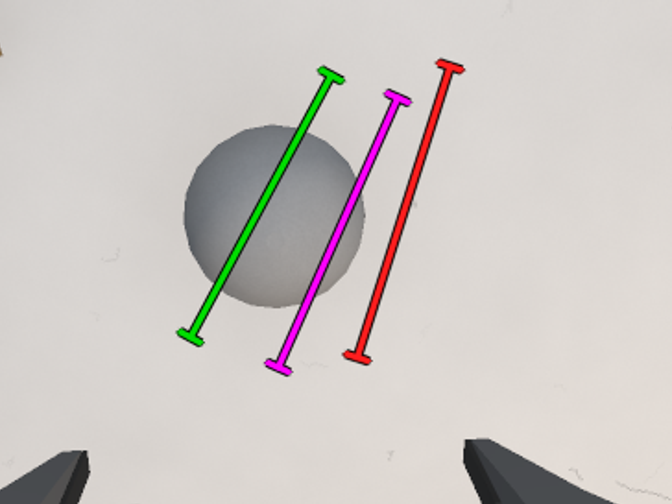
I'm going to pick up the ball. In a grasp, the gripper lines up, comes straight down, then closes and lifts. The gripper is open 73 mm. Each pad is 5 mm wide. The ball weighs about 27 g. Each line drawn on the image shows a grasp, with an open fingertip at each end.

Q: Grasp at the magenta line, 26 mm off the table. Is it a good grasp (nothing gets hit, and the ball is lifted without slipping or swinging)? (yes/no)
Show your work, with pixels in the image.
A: Open fingertips: [278, 367] and [397, 97]
Way in: clear.
The fingers overlap it by 15 mm from their tips.
They meet a corner or a slope.
That's too steep for friction to hold.
Answer: no
